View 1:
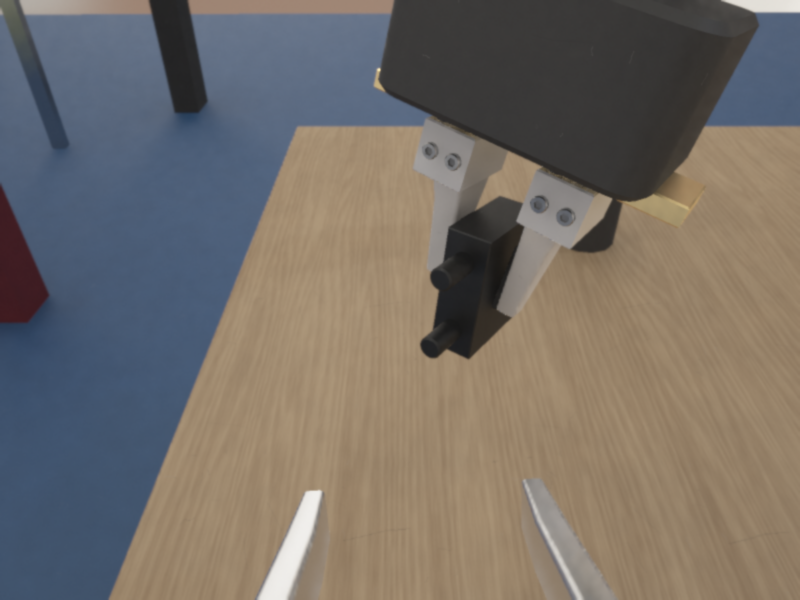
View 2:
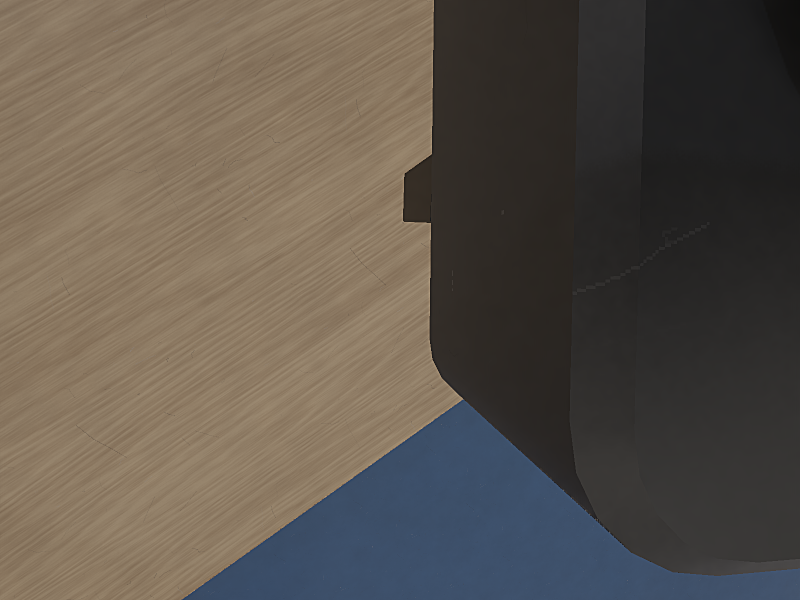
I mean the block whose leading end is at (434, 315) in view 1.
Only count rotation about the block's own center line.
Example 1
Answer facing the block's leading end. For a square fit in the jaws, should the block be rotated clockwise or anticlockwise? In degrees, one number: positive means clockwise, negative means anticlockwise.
9

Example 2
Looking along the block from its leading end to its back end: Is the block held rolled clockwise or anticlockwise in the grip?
Anticlockwise

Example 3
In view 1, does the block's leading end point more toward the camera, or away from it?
Toward
